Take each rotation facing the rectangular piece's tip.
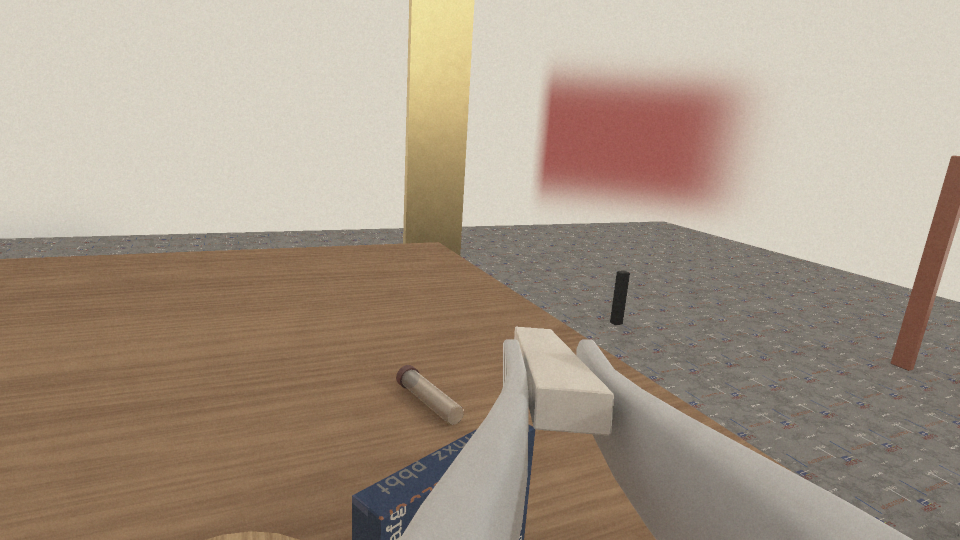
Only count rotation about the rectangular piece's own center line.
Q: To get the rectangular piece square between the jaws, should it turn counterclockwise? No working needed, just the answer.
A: no
